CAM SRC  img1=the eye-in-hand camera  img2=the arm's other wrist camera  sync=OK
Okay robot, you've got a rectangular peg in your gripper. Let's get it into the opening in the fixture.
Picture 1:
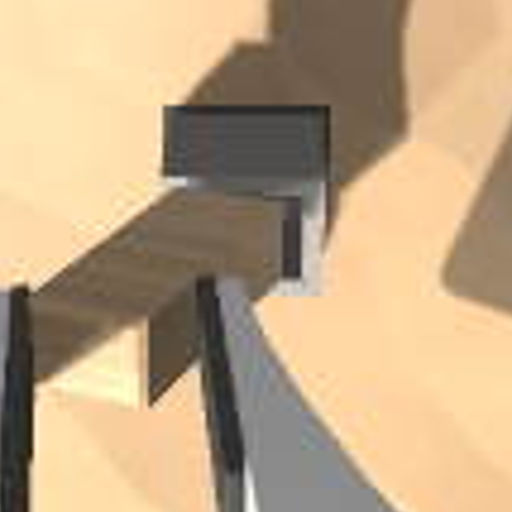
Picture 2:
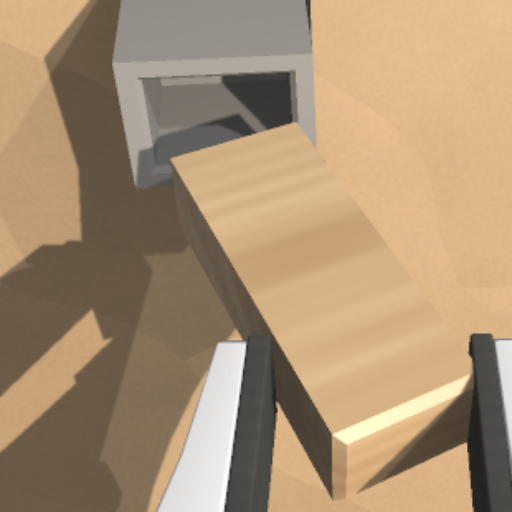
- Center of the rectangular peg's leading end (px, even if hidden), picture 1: (231, 229)
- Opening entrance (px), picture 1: (241, 238)
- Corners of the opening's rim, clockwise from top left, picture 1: (179, 196), (304, 197), (302, 279), (181, 277)
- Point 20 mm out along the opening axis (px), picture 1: (237, 308)
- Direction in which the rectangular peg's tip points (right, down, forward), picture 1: [0.43, -0.38, 0.82]
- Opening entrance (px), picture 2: (221, 123)
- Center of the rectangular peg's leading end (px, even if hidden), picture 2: (234, 170)
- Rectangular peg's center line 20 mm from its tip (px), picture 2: (308, 284)
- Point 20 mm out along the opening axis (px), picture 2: (222, 234)
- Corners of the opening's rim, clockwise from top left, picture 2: (141, 83), (289, 75), (294, 160), (155, 169)
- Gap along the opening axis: 4.7 mm
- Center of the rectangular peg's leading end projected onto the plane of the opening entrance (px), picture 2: (234, 146)
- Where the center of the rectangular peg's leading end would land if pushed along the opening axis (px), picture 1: (233, 214)
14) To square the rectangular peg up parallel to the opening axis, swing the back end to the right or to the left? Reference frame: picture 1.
Right
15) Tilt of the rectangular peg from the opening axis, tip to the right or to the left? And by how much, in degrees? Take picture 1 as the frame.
21 degrees right
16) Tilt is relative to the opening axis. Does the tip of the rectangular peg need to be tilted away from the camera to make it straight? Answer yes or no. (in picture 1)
no
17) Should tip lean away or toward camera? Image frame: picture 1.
toward
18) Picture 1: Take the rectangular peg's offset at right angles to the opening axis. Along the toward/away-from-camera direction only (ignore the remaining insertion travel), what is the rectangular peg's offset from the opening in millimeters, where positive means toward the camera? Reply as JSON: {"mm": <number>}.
{"mm": 3.4}
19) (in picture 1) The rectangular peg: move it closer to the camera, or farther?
Farther
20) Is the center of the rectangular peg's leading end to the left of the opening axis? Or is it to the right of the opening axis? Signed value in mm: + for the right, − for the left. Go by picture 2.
1.4
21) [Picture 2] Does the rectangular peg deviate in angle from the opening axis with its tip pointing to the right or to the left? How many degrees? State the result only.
21 degrees left
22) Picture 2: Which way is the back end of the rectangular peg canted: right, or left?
It's canted right.
